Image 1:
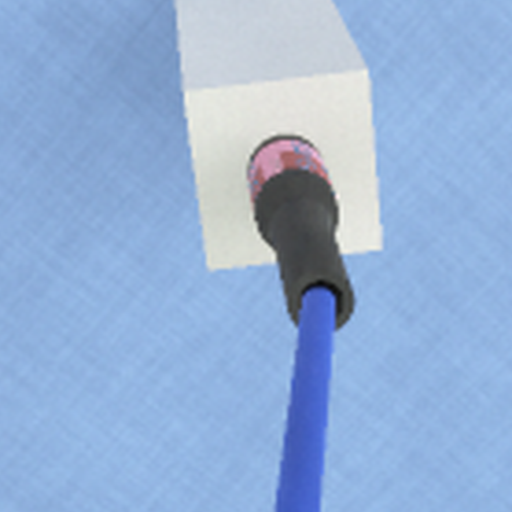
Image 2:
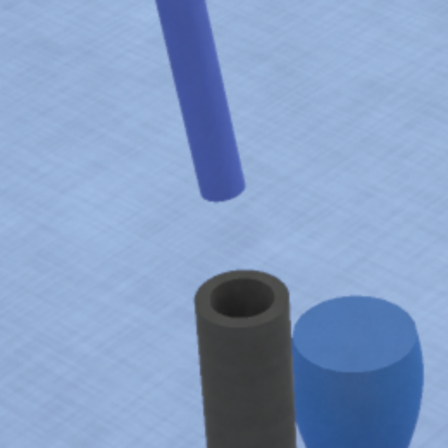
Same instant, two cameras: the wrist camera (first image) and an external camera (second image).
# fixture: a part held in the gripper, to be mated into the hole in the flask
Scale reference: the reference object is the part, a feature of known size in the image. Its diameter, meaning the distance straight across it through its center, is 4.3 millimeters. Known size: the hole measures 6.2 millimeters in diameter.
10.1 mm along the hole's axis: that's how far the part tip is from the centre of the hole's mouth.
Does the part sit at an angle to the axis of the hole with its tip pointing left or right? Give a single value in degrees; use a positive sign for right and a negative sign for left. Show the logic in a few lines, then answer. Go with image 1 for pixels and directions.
Tip at (318, 305)
50 mm back along its center line: (301, 476)
If it were straight, that would be at (367, 488)
The difference has a component of 61.0 px left
At about 10.21 px/mm, that's 61.0 / 10.21 = 6.0 mm
Its tail end leans asin(6.0 / 50) = 7° that way, so its tip points right
Answer: 7
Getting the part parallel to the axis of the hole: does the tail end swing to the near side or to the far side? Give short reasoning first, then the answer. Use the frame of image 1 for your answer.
Tip at (318, 305)
50 mm back along its center line: (301, 476)
If it were straight, that would be at (367, 488)
The difference has a component of 26.4 px to the near side
At about 9.07 px/mm, that's 26.4 / 9.07 = 2.9 mm
Its tail end leans asin(2.9 / 50) = 3° that way, so its tip points to the far side
Answer: Far side
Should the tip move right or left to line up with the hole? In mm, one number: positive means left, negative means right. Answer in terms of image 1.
-0.3
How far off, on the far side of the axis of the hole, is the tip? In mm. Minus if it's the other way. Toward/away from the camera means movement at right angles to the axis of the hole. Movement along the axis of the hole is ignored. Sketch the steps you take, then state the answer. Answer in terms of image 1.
Image 1: tip at (318, 305), hole at (320, 303)
Image 2: tip at (222, 188), hole at (241, 298)
Let g be the gap along the axis, d the offset away from image 1's camera, and s the offset to the right in image 1
s ≈ -0.3 mm
In image 1 it looks 0.2 mm out along the axis: 0.36 g + 0.93 d = 0.2
In image 2 it looks 10.2 mm out along the axis: 0.8 g - 0.59 d + 0.13 s = 10.2
Solving: g = 10.1 mm, d = -3.7 mm
Answer: -3.7
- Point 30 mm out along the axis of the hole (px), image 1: (345, 395)
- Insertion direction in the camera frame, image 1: [-0.11, -0.52, 0.84]
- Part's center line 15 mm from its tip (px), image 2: (190, 47)
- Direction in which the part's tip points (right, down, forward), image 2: [0.17, 0.77, 0.62]
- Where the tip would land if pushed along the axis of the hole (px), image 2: (229, 276)
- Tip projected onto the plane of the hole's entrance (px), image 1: (311, 277)
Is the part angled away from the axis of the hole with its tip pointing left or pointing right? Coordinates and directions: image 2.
Right
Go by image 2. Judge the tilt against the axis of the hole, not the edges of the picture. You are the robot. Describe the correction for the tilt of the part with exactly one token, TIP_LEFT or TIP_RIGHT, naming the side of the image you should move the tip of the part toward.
TIP_LEFT
